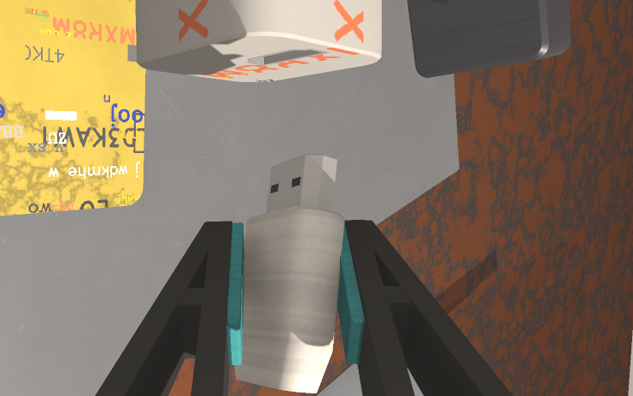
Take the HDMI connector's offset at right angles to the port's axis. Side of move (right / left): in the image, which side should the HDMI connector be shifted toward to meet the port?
Left

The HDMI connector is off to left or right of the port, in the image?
Right

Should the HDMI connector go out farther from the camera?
Yes

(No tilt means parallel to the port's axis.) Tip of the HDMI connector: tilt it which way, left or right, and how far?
7° to the left

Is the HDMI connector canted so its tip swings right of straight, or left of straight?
Right

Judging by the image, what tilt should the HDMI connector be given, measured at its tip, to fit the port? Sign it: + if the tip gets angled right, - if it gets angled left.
-7°

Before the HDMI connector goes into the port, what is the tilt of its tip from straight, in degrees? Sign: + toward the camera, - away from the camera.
-17°

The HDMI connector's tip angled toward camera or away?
away

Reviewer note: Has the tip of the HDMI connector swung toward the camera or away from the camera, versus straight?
The tip has swung 17° away from the camera.
